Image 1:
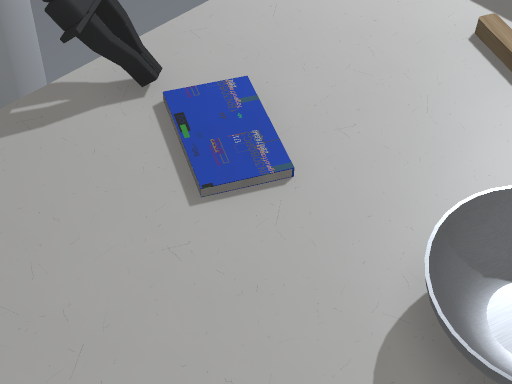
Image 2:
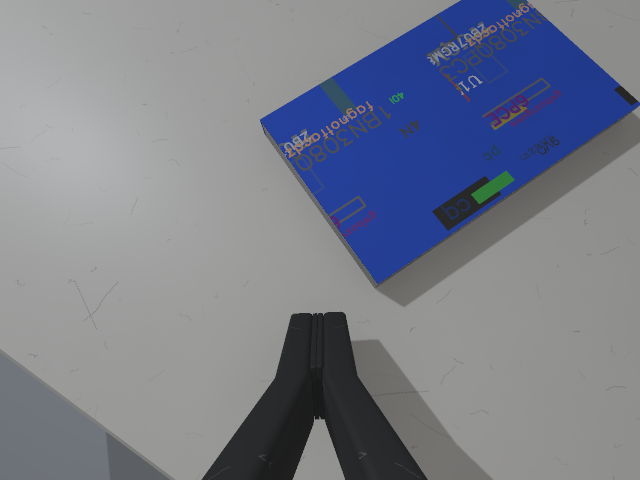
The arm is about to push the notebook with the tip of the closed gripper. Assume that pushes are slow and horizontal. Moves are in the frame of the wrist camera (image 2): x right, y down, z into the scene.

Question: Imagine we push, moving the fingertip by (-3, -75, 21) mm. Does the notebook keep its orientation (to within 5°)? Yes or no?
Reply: No

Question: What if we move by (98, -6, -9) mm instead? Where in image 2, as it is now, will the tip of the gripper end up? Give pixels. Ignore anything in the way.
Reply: (607, 325)
